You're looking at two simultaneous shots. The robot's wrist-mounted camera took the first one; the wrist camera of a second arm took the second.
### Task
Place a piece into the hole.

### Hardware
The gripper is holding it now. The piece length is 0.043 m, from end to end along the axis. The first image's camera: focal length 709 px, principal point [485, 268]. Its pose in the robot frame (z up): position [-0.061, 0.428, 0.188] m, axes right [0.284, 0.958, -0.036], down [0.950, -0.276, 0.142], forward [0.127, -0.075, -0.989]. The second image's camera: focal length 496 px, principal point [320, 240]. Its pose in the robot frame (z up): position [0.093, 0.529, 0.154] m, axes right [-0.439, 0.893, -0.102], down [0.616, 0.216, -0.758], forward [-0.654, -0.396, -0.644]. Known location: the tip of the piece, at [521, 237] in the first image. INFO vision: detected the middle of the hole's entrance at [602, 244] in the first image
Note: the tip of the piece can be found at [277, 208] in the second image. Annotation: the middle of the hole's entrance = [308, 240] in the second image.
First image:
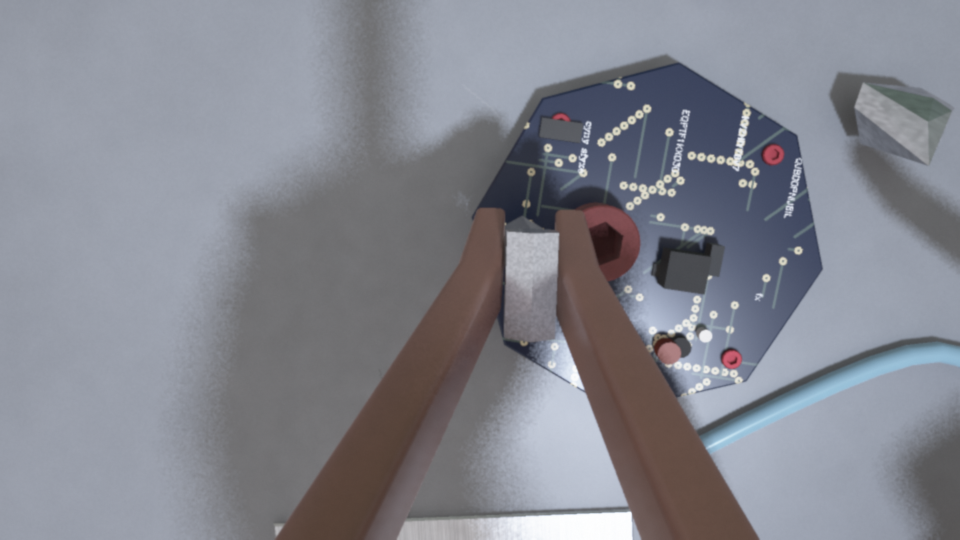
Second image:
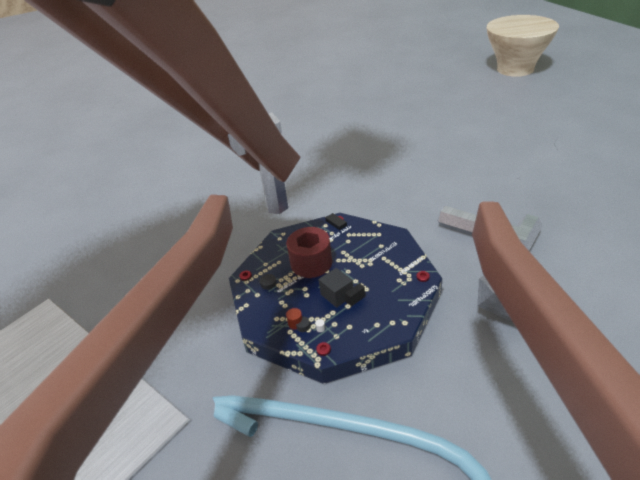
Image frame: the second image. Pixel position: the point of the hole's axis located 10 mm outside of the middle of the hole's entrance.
[305, 221]
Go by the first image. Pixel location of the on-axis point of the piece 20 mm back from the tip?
[525, 248]
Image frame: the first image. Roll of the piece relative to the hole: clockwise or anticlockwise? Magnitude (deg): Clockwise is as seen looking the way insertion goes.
Anticlockwise, 7°
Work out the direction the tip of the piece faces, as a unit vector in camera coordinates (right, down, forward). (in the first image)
[0.01, -0.14, 0.99]
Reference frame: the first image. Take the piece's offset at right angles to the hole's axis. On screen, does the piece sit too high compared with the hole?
Yes
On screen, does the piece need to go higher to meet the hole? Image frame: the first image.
No
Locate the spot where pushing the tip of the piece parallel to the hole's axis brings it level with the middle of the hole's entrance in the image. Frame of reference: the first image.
[520, 234]
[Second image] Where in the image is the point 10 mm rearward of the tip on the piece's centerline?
[274, 189]
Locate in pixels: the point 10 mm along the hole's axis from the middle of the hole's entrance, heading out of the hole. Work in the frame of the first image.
[607, 248]
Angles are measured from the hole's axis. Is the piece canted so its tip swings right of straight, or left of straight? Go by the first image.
Left
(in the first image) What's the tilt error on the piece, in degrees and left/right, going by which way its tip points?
2° left
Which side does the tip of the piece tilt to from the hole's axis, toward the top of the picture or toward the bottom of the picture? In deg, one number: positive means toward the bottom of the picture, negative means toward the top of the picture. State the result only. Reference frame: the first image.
0
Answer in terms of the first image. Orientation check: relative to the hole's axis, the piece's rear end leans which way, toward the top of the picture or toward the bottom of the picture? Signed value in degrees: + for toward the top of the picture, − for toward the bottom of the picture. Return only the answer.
0
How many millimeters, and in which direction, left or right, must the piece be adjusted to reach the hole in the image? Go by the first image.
19 mm, right
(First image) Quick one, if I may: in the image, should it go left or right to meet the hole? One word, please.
right
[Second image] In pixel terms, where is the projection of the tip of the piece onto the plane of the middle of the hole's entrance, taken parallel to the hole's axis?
[280, 221]
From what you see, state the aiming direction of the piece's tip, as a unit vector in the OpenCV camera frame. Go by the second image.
[0.08, 0.75, 0.66]
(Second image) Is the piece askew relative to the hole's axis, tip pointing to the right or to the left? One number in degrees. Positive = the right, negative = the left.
-1
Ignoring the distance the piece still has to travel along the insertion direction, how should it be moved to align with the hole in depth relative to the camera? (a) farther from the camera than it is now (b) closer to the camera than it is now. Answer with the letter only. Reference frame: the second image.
b
